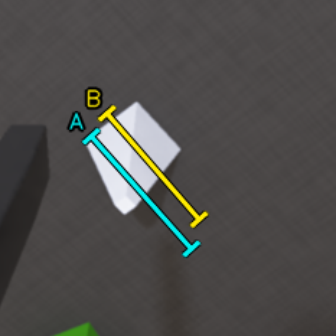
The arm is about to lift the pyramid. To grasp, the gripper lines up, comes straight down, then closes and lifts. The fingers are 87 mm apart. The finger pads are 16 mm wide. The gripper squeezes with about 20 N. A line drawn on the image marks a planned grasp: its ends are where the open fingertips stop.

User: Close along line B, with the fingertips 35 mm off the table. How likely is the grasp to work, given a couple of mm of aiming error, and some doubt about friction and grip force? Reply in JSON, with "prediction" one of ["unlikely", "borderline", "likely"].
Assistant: {"prediction": "likely"}
